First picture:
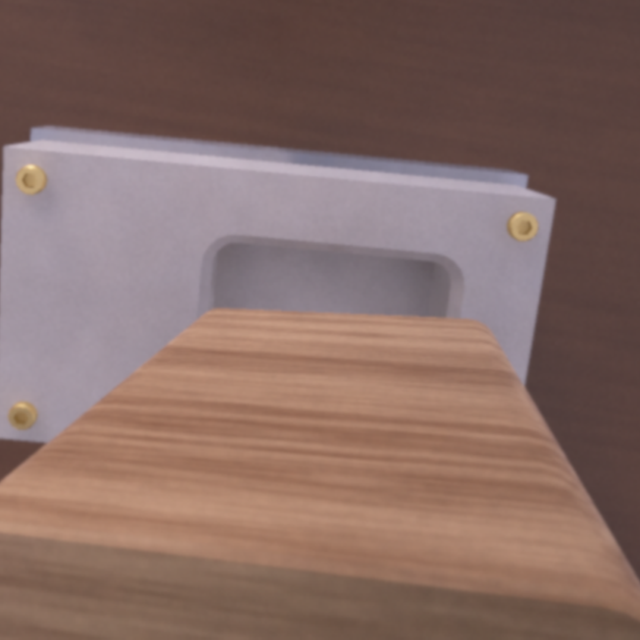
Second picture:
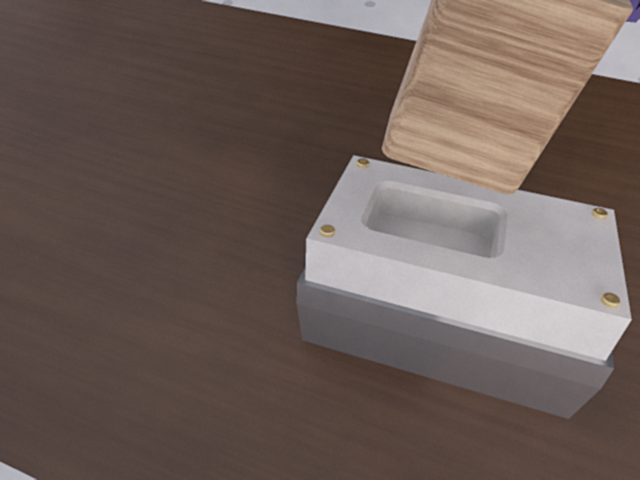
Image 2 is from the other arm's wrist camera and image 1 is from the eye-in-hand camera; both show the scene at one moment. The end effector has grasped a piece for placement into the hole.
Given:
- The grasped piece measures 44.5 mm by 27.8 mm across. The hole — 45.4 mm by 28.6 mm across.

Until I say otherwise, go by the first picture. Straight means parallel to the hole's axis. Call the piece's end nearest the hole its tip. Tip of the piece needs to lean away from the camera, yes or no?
No
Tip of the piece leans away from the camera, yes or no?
Yes
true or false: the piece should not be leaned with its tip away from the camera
true
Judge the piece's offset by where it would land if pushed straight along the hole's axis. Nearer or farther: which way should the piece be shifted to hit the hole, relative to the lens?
Nearer
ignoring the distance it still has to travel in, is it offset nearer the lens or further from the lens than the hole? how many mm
further from the lens, 2.6 mm
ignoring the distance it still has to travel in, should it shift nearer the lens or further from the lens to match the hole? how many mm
nearer the lens, 2.6 mm
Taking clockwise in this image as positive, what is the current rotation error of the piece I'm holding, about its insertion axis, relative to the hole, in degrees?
-6.2°
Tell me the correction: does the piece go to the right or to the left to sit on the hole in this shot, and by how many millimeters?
To the right, 0.9 millimeters
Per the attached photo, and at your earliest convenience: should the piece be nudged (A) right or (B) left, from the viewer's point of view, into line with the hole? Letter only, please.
A
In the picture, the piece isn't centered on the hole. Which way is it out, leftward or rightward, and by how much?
Leftward, 0.9 mm
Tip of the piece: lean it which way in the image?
Left
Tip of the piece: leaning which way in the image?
Right
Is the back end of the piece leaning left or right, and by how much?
Left, 9.1°
